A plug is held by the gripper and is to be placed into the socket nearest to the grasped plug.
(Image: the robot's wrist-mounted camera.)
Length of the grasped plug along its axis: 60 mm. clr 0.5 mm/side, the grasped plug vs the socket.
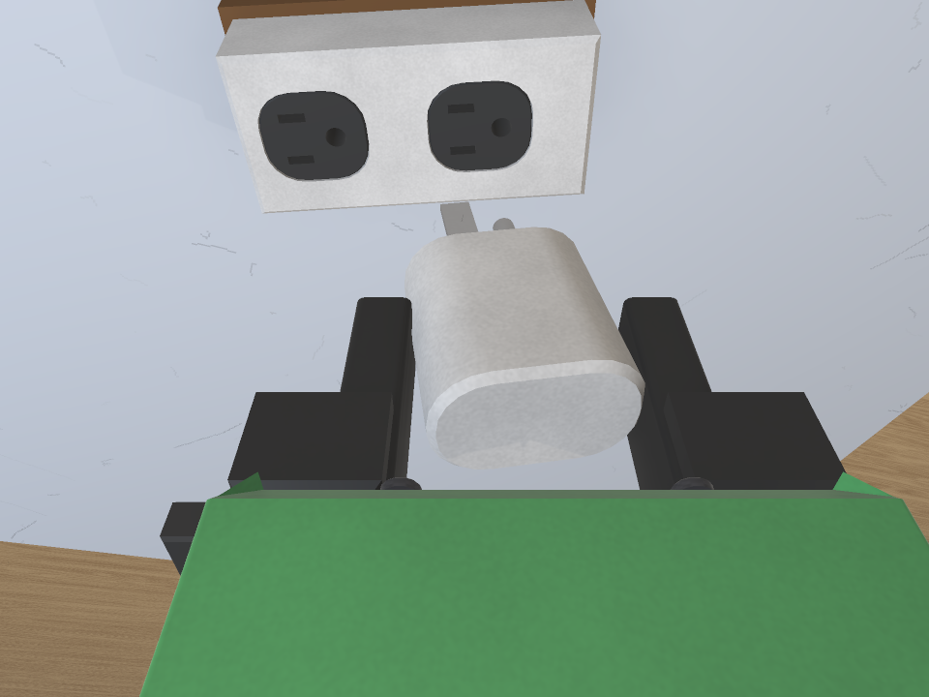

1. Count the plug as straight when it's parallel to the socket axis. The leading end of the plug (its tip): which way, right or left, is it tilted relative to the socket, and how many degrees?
Left, 6°
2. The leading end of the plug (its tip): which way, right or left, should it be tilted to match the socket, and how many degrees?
Right, 6°
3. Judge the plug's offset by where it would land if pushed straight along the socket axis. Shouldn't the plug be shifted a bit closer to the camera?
No
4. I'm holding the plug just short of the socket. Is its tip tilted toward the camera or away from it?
Away from the camera.
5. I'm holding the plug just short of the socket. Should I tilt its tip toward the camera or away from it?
Toward the camera.
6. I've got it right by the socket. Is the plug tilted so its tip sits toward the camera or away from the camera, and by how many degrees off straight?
Tip away from the camera, 4°
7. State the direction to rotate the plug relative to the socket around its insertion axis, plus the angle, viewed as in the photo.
counterclockwise, 2°
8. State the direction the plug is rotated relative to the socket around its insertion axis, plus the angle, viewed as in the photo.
clockwise, 2°
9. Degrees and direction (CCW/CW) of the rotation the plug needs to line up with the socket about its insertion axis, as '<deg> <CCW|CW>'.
2 CCW
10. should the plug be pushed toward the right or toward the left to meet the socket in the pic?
toward the right
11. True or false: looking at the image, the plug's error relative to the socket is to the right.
False
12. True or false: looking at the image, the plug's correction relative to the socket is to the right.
True
